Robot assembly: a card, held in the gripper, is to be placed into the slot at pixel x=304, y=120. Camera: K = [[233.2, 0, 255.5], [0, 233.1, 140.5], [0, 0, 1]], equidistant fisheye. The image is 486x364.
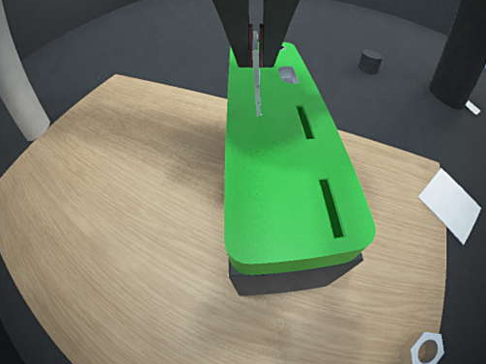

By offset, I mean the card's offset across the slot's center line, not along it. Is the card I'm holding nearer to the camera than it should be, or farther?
It's farther than it should be.
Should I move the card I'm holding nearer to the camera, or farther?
I should move it nearer.
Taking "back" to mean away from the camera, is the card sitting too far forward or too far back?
too far back
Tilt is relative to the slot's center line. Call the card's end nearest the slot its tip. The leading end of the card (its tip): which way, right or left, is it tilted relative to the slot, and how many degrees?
Right, 3°
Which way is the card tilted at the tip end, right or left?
Right
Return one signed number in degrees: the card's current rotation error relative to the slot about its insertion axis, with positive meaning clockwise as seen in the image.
4
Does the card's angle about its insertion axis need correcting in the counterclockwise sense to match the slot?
Yes.
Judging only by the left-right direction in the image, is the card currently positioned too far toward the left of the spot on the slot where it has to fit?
Yes
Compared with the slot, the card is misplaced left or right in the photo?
Left
